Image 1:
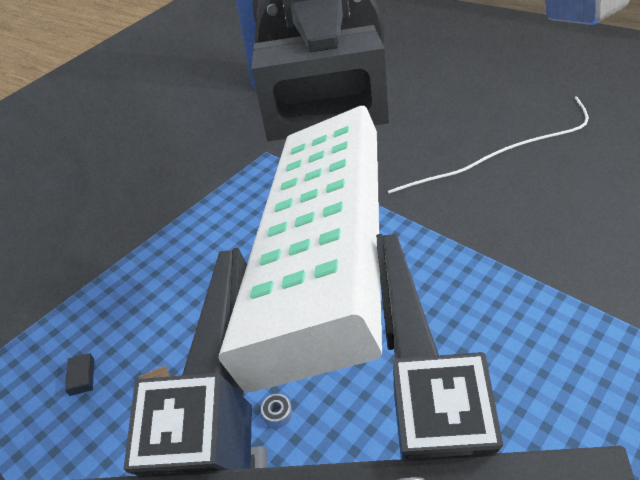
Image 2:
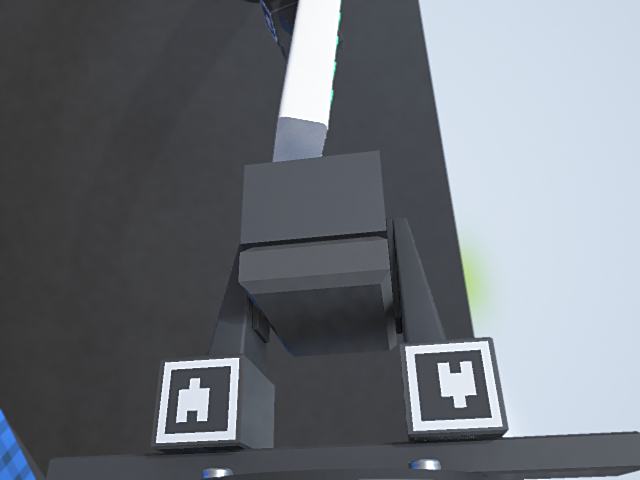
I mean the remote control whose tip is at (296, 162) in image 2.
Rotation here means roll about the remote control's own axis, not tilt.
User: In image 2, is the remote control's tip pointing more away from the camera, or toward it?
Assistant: Toward
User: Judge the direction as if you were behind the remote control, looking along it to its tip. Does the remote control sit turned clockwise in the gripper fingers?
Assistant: No
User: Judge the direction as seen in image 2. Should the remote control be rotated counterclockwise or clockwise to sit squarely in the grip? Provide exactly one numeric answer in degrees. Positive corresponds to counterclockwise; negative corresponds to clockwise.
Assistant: 17
